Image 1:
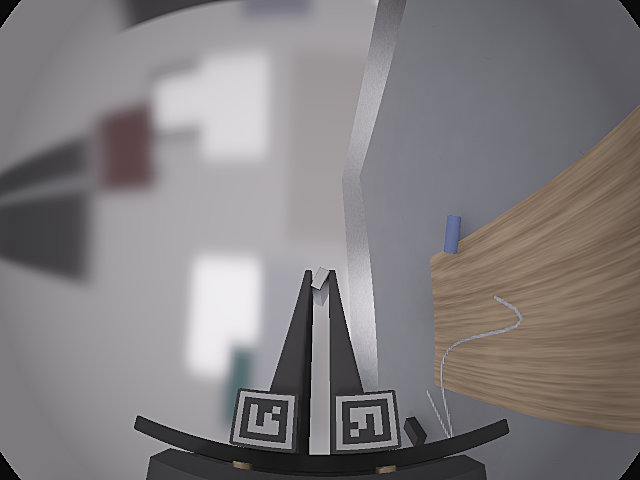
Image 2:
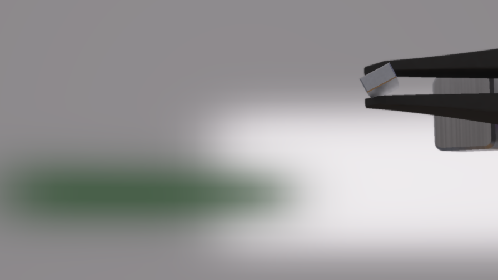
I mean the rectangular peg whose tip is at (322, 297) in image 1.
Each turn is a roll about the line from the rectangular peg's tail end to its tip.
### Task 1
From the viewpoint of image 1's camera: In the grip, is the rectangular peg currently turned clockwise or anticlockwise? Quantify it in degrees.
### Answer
26° clockwise
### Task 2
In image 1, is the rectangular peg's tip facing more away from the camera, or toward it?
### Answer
away
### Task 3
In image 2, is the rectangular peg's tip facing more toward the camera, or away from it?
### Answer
toward
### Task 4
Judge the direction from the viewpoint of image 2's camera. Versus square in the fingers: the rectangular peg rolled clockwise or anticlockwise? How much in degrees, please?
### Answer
26° anticlockwise
